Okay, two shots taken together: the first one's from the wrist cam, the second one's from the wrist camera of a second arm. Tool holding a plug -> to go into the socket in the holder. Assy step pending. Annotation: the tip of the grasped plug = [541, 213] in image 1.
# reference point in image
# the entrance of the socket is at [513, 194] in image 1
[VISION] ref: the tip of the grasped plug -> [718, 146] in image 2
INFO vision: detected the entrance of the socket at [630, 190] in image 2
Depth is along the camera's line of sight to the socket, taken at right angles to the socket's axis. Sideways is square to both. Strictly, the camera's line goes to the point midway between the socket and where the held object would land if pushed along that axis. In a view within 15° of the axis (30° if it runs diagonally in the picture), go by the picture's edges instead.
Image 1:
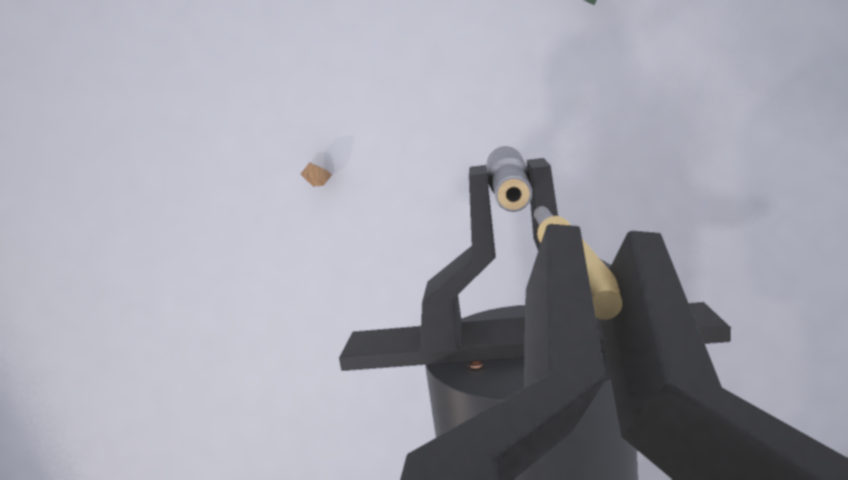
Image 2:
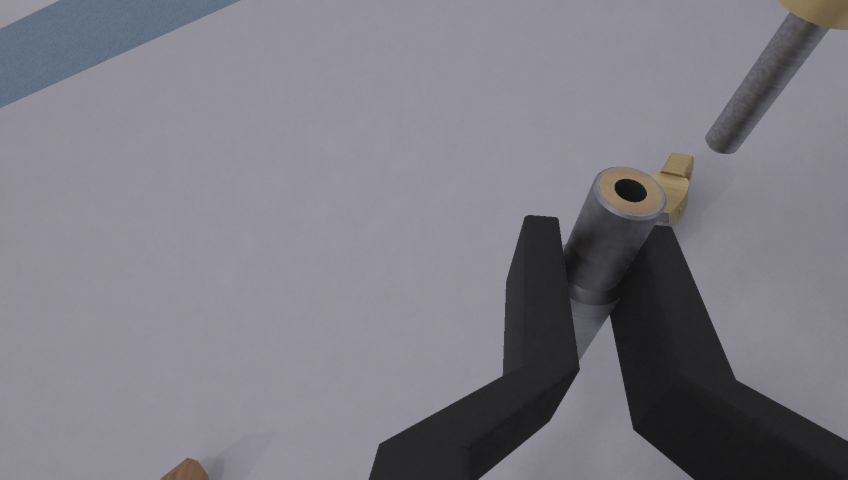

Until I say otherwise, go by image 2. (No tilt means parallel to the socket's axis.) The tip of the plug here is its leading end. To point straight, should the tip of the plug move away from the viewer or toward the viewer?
away
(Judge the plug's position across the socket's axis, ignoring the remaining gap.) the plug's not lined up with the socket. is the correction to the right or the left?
to the left
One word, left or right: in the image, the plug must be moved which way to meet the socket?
left
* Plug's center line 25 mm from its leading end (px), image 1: [561, 241]
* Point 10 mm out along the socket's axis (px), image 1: [516, 203]
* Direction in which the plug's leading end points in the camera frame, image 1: [0.03, -0.30, 0.95]
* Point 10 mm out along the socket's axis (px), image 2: [657, 137]
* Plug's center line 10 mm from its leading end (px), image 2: [768, 77]
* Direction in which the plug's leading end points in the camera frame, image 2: [-0.11, 0.62, 0.78]
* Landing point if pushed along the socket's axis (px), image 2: [677, 209]
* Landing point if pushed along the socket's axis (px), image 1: [536, 201]
